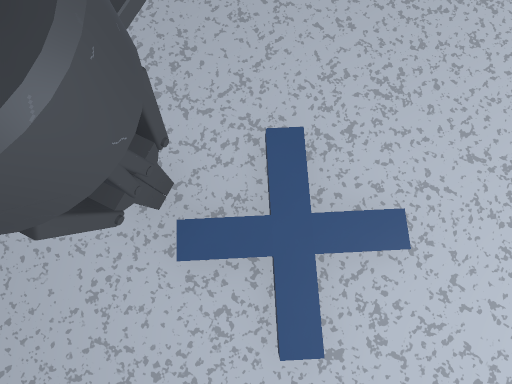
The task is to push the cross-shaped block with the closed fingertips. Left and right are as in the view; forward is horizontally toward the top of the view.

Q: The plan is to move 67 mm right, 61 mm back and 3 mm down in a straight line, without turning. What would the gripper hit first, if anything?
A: The cross-shaped block
